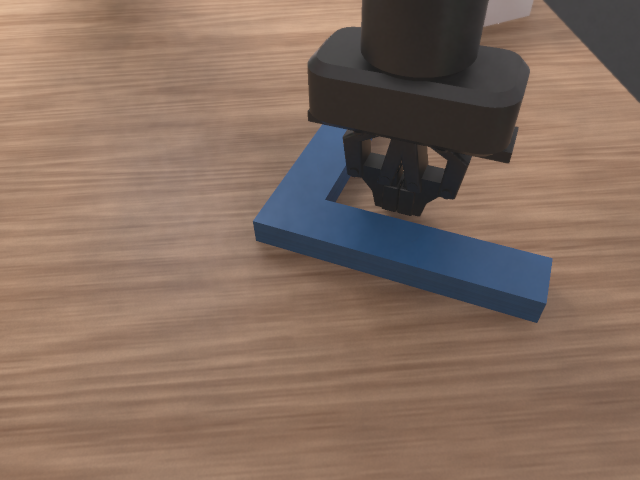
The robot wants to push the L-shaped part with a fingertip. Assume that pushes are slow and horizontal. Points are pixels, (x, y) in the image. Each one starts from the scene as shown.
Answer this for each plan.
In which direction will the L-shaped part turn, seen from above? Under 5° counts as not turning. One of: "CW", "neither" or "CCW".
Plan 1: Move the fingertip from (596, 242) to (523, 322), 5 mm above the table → CW
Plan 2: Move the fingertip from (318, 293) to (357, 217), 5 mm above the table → neither
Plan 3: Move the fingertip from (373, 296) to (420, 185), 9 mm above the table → CCW
